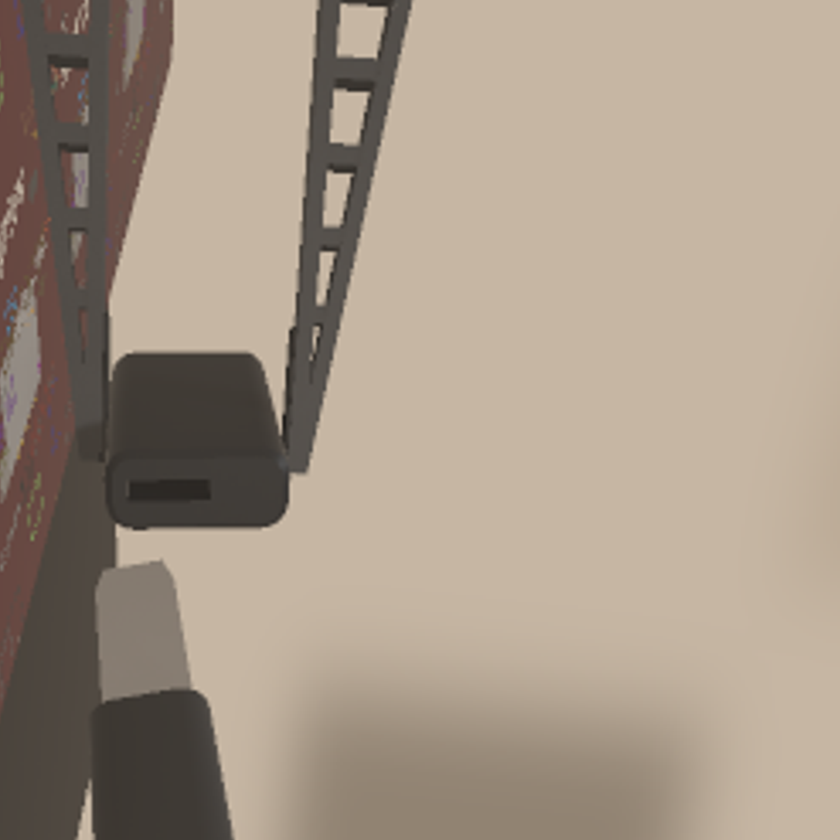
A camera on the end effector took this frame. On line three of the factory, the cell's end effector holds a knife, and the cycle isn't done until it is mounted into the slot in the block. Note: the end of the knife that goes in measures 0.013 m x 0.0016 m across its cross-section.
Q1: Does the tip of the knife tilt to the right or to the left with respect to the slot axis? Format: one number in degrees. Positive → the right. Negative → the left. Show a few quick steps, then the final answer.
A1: Tip at (133, 567)
50 mm back along its center line: (151, 734)
If it were straight, that would be at (130, 721)
The difference has a component of 21.5 px to the right
At about 7.31 px/mm, that's 21.5 / 7.31 = 2.9 mm
Its rear end leans asin(2.9 / 50) = 3° that way, so its tip points to the left
Answer: -3
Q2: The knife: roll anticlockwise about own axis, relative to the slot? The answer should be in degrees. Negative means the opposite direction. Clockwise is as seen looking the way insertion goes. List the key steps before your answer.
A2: Across its tip, its midline runs from (103, 572) to (162, 562)
Matched to the slot, that would run from (103, 568) to (162, 566)
So it's rolled about 8° anticlockwise
Answer: +8
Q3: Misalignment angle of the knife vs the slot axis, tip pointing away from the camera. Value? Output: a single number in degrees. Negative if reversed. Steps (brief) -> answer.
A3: Tip at (133, 567)
50 mm back along its center line: (151, 734)
If it were straight, that would be at (130, 721)
The difference has a component of 13.8 px further from the camera
At about 6.38 px/mm, that's 13.8 / 6.38 = 2.2 mm
Its rear end leans asin(2.2 / 50) = 3° that way, so its tip points nearer to the camera
Answer: -3
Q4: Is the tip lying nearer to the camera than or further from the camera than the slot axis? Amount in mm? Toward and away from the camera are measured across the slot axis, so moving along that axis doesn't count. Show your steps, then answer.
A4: Tip at (133, 567), slot at (169, 490)
Gap along the axis ≈ 25.0 mm
Pushed straight in, it lands at (134, 510)
Its miss has a component of 20.1 px further from the camera
Scale that way ≈ 5.47 px/mm
Offset = 20.1 / 5.47 = 3.7 mm
Answer: further, 3.7 mm
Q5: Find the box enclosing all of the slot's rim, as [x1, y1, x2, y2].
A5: [127, 479, 210, 501]
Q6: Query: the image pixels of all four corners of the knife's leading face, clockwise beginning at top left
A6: (103, 570), (162, 559), (162, 564), (104, 574)
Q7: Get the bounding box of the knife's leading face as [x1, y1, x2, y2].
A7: [103, 559, 162, 574]
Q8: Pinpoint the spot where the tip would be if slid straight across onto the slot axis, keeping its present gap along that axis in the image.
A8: (171, 546)
